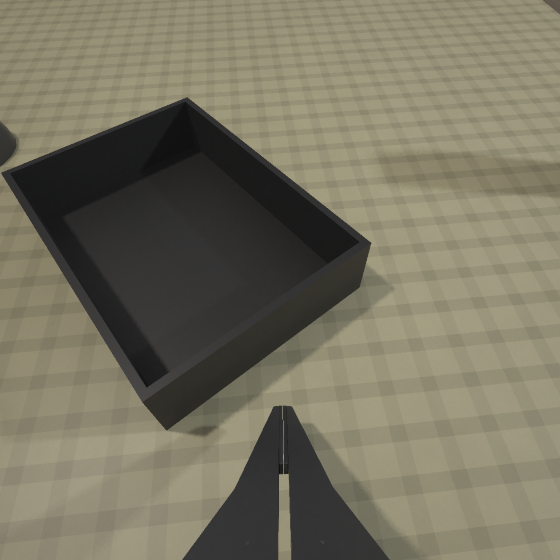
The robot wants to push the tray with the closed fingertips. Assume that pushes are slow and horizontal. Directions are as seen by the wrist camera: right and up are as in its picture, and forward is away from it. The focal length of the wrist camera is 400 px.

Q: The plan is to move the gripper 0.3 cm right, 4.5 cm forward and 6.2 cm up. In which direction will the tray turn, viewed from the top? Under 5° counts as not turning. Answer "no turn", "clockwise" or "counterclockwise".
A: counterclockwise

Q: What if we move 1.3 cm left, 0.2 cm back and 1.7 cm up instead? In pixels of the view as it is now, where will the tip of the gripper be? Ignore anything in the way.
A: (252, 370)

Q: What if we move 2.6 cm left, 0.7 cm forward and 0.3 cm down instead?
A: (223, 412)

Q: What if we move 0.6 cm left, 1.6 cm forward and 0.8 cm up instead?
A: (268, 381)
